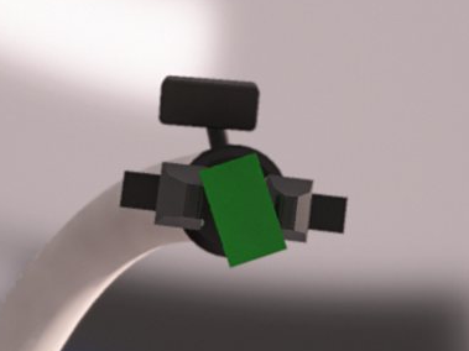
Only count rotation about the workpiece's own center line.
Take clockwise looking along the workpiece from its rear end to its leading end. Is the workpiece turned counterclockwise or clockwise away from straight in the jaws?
clockwise
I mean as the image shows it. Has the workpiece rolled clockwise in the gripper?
no
